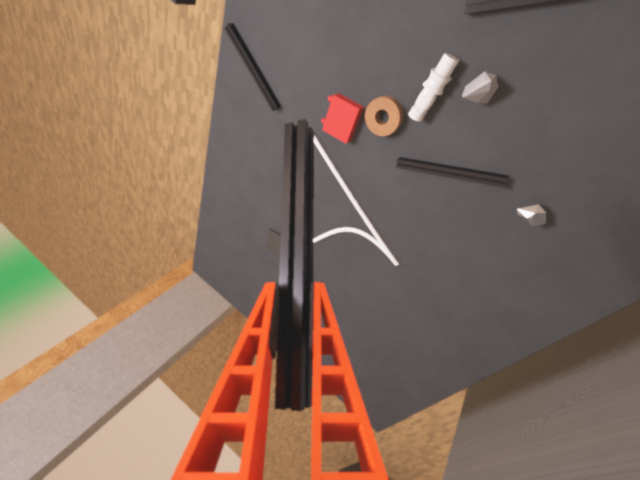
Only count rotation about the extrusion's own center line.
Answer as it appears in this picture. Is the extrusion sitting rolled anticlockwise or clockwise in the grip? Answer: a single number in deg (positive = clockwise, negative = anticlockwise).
-22
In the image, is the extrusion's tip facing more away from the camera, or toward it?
Away
